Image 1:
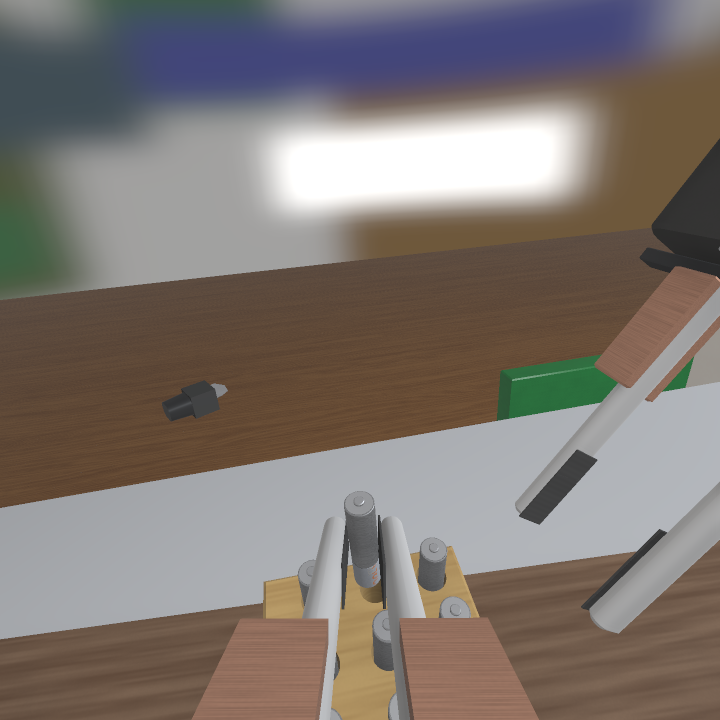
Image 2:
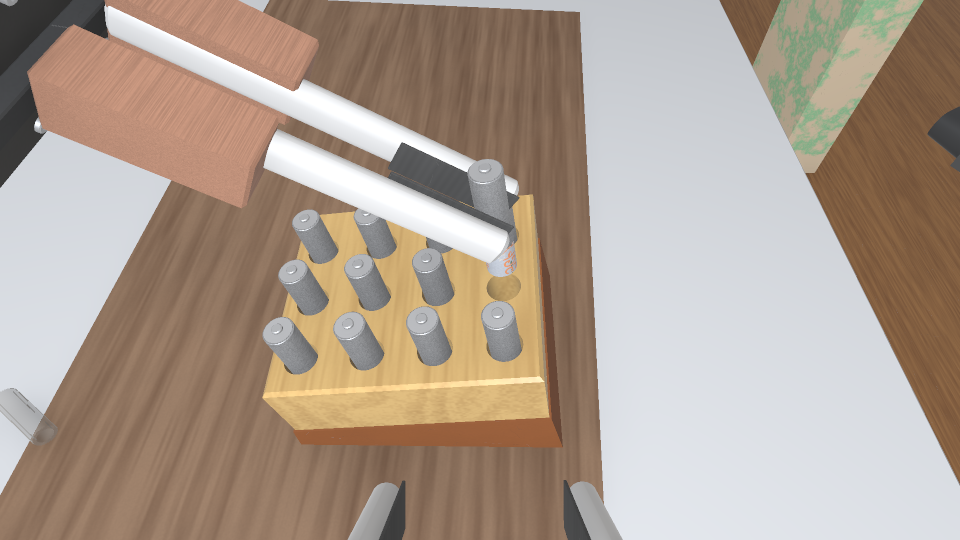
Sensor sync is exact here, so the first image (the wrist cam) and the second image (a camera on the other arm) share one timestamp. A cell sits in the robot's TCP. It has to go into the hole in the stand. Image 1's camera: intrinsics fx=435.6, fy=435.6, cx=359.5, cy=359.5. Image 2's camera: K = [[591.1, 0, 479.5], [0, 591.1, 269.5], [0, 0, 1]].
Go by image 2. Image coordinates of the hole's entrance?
[503, 286]

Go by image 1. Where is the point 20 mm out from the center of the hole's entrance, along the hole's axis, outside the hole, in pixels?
[373, 559]

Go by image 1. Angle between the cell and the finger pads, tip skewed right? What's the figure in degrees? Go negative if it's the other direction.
4

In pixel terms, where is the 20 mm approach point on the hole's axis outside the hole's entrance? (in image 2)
[496, 252]

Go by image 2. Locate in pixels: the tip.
[502, 265]

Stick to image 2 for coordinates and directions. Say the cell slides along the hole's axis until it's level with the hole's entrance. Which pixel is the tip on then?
[505, 280]

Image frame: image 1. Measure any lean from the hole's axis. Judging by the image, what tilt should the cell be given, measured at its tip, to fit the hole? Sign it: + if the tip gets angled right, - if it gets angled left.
-2°

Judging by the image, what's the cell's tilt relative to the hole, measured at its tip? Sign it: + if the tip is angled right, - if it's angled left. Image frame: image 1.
2°

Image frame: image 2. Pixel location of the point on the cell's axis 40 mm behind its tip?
[486, 180]

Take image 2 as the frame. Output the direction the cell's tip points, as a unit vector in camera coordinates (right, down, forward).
[0.14, 0.62, 0.77]

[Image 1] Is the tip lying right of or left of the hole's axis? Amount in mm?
Left, 3 mm

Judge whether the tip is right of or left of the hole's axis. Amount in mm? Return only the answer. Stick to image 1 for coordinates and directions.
Left, 3 mm

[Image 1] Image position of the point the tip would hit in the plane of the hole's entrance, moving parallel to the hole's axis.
[368, 587]

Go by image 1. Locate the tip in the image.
[367, 575]

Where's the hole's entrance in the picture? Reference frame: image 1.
[374, 587]

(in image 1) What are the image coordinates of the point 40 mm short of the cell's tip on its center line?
[360, 510]

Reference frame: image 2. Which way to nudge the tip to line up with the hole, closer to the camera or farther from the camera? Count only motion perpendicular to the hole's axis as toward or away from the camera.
Closer

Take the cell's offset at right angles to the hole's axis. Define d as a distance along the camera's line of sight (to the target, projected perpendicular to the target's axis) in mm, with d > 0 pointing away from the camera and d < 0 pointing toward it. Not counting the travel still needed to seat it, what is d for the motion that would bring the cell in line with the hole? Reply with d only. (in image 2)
-2
